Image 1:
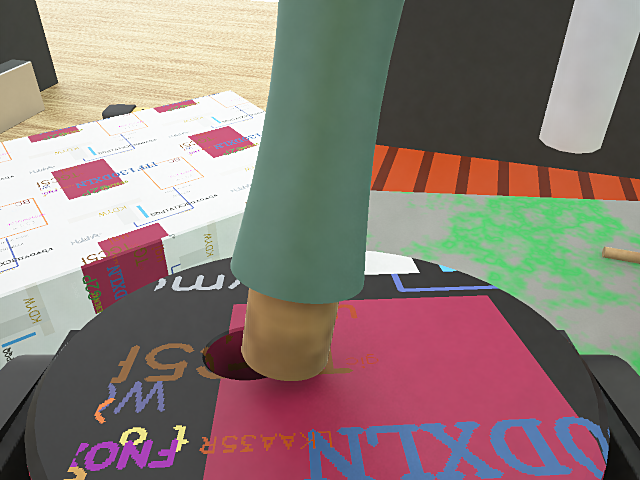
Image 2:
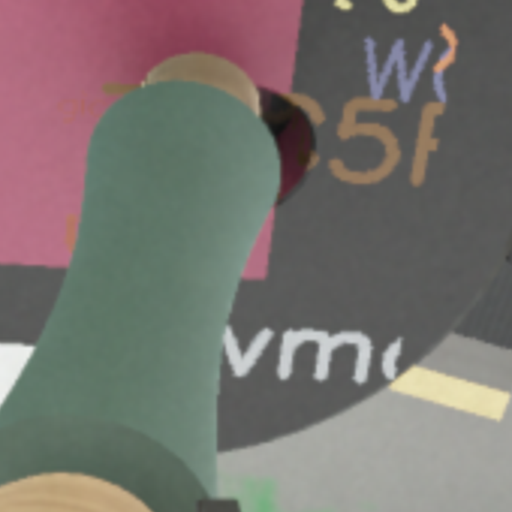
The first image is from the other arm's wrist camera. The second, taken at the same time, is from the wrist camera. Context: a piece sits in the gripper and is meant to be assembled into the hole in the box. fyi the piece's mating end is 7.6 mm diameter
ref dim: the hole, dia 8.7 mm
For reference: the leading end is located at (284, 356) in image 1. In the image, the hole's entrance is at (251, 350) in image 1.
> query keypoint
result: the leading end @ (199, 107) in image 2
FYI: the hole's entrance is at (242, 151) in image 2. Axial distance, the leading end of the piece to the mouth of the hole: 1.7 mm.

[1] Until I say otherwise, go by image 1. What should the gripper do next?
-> Swing the piece's back end 10° to the left, pivoting on its leading end. Shift the piece 3.0 mm to the left and 3.8 mm away from the viewer. Then guide it straight in.
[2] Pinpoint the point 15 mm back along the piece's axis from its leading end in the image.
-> (310, 192)
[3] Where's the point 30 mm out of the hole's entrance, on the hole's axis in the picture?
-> (229, 4)
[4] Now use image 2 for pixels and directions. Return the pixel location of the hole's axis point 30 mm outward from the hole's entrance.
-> (289, 440)
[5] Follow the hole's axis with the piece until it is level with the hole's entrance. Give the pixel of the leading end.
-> (198, 96)
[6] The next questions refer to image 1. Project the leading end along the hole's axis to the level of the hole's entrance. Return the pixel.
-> (285, 372)
